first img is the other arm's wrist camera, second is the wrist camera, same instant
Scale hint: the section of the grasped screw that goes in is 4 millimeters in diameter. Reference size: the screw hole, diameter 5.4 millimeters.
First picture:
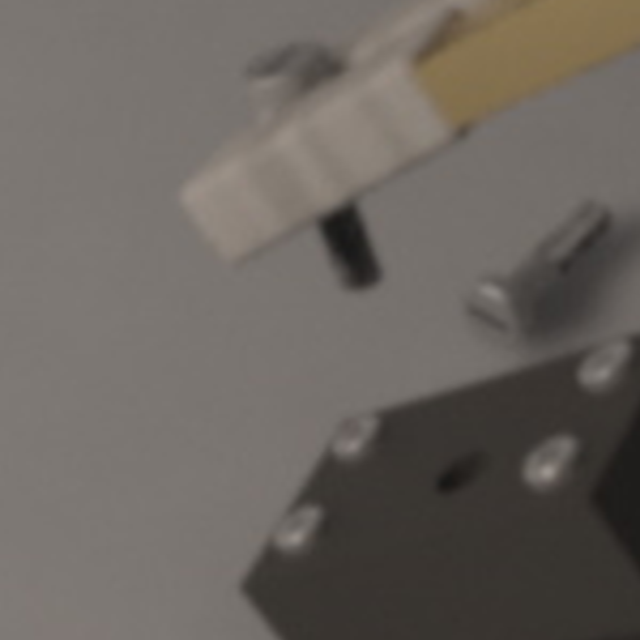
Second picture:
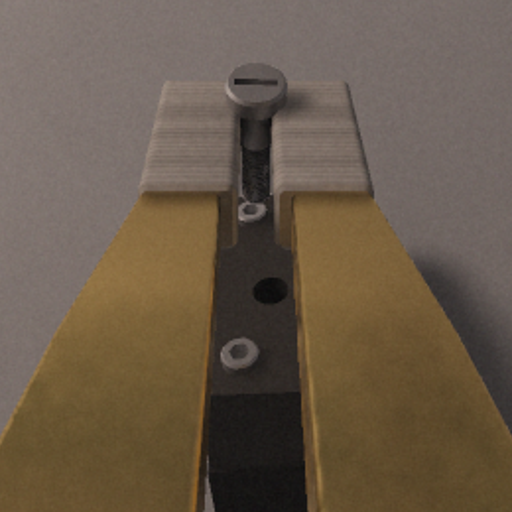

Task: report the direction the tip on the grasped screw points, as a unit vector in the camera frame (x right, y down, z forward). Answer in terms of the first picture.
[0.37, 0.81, 0.46]

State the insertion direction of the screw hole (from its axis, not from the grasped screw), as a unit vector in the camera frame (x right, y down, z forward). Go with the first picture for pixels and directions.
[0.59, 0.72, 0.38]

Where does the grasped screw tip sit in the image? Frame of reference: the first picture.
[362, 283]

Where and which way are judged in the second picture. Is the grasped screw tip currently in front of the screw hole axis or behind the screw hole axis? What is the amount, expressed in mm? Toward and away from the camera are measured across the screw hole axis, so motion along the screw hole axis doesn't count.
In front, 3.3 mm

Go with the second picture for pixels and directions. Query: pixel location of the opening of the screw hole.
[270, 290]

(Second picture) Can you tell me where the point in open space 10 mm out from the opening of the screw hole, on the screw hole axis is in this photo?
[263, 237]

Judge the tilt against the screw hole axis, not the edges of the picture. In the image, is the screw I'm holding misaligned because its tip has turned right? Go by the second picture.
No

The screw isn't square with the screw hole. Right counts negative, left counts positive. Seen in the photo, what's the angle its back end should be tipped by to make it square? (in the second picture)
5°

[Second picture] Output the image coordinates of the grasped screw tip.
[255, 193]

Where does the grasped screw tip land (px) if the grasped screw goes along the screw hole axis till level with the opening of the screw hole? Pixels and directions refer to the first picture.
[491, 462]

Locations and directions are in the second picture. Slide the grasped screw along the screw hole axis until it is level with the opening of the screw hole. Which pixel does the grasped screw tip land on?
[271, 307]

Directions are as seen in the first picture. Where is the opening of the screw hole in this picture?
[461, 472]

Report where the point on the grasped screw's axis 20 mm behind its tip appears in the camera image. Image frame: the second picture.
[255, 87]

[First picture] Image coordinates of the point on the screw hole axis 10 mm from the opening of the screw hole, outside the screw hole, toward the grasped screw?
[400, 387]

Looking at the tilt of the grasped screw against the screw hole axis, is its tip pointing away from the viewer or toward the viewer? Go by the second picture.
Away

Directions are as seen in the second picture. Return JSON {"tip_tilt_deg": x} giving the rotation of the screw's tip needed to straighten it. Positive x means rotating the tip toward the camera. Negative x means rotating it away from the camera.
{"tip_tilt_deg": 14}

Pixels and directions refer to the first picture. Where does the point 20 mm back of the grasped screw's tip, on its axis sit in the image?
[284, 70]
